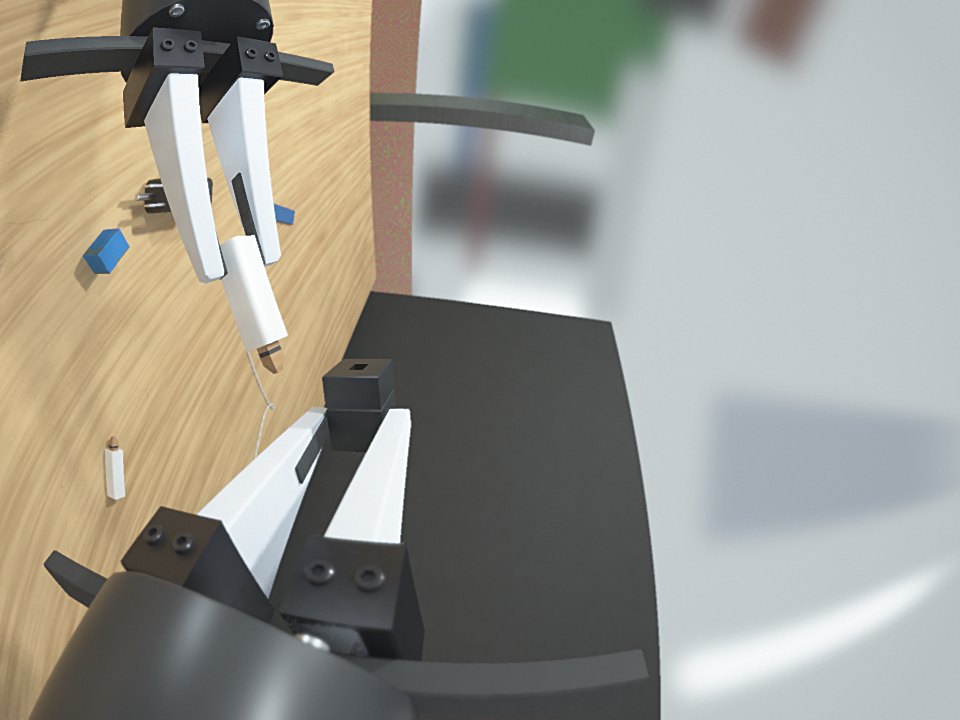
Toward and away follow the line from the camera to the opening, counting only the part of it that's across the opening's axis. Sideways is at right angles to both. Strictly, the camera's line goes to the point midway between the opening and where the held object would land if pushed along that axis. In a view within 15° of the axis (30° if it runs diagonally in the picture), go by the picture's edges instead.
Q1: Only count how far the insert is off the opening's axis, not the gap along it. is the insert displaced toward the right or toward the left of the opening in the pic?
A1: toward the left
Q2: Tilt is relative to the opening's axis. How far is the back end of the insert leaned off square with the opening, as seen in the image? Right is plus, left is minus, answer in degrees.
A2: -15.6°
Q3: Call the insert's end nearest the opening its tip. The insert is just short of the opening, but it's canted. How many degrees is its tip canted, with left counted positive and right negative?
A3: -15.6°
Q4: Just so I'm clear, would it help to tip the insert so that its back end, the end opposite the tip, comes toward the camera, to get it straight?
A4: Yes
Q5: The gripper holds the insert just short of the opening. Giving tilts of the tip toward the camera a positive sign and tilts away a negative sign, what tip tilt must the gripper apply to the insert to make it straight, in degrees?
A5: -8.3°
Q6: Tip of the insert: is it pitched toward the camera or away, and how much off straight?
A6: Toward, 8.3°
